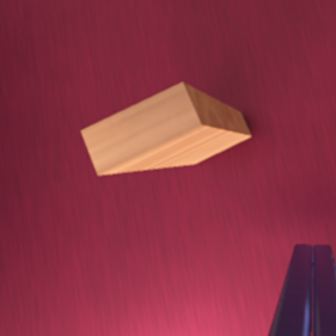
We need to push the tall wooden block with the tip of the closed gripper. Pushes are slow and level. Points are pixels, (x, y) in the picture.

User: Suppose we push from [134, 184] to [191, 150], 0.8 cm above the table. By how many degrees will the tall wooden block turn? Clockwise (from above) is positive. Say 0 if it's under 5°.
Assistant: 0
